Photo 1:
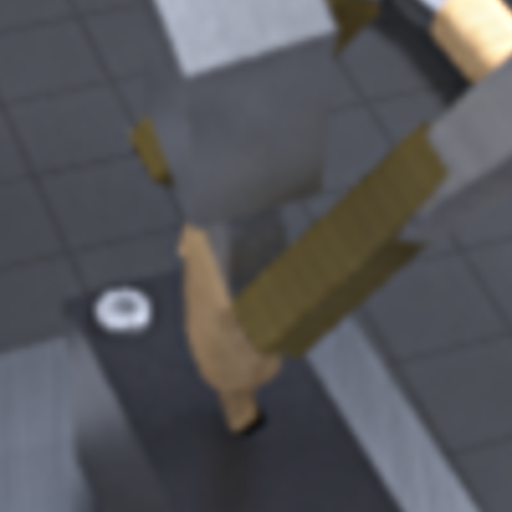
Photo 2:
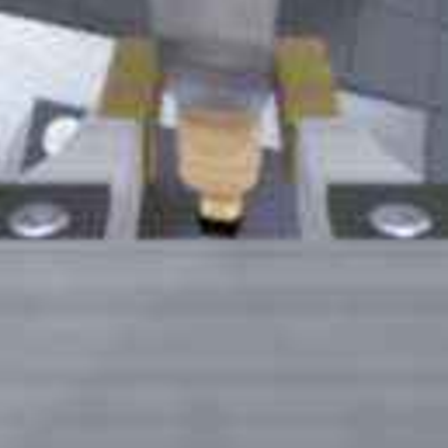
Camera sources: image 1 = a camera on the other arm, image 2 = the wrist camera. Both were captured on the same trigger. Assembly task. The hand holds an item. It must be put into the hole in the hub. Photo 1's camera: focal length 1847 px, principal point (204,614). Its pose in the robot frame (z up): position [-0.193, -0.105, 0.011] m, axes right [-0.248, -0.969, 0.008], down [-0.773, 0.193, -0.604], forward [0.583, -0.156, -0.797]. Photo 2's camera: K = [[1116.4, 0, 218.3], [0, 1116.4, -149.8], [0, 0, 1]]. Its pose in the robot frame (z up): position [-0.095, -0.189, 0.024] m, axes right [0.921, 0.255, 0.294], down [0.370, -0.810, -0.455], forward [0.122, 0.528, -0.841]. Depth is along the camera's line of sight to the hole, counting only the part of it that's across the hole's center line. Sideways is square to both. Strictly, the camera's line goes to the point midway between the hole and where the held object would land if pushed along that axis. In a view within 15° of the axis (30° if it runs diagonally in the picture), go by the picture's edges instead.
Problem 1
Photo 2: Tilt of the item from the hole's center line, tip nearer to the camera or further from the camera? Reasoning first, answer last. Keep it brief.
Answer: Tip at (219,208)
50 mm back along its center line: (219,35)
If it were straight, that would be at (353,124)
The difference has a component of 58.1 px nearer to the camera
At about 8.1 px/mm, that's 58.1 / 8.1 = 7.2 mm
Its rear end leans asin(7.2 / 50) = 8° that way, so its tip points further from the camera
Answer: Further
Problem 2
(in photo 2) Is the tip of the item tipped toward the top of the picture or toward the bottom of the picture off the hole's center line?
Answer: Down
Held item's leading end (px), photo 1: (235,404)
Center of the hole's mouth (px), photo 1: (243,409)
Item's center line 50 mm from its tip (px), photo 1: (234,171)
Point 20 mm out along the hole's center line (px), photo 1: (248,276)
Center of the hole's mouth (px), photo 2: (219,223)
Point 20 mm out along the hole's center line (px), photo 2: (264,197)
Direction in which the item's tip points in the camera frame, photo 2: [0.00, 0.64, 0.77]
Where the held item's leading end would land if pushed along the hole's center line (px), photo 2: (214,211)
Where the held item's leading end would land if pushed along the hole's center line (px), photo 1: (234,418)
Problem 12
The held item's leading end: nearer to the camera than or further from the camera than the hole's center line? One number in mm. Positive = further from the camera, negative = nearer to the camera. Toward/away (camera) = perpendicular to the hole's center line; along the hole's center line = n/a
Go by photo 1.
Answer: -1.5
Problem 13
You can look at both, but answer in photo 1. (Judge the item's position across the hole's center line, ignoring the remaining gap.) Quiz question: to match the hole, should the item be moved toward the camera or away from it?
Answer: Away from it
